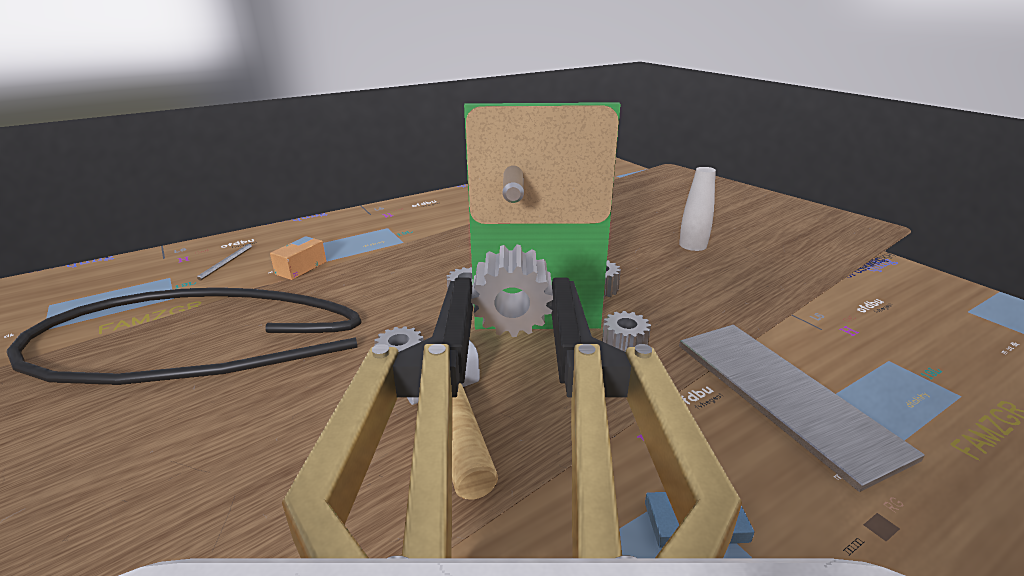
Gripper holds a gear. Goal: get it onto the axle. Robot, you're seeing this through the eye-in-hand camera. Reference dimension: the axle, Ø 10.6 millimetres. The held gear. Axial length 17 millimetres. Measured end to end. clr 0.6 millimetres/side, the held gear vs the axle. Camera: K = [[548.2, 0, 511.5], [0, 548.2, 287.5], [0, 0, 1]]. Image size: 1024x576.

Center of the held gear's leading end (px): (512,279)
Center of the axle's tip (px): (513,194)
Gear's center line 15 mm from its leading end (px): (512,300)
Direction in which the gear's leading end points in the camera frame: [0.00, -0.49, 0.87]
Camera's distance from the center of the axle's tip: 27.4 cm
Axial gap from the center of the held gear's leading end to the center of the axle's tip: 84.5 mm
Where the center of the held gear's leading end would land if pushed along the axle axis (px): (512,197)
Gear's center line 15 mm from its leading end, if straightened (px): (512,300)
